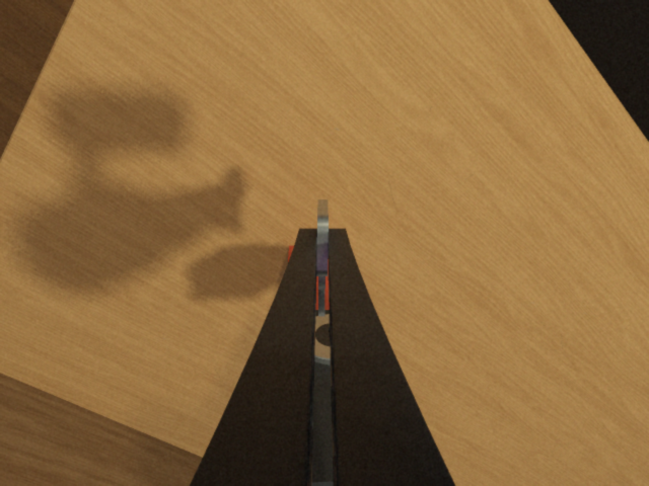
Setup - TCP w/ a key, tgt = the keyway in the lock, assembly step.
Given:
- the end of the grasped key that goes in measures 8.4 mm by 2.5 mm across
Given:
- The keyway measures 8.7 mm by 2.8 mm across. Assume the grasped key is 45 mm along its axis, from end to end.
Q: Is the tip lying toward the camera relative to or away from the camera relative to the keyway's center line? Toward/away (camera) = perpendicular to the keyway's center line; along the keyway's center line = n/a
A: Toward
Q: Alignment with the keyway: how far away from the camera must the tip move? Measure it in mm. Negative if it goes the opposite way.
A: 1.9
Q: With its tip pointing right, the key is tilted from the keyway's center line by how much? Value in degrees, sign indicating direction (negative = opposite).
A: 0
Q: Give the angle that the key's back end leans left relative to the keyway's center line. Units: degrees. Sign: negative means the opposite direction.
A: 0
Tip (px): (321, 314)
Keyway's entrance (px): (332, 334)
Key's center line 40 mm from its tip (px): (322, 220)
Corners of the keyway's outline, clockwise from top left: (328, 327), (334, 327), (336, 341), (329, 342)
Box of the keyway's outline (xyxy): [328, 327, 336, 342]
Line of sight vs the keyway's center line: 49°
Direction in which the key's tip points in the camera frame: [-0.01, 0.90, 0.44]
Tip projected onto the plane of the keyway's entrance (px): (321, 337)
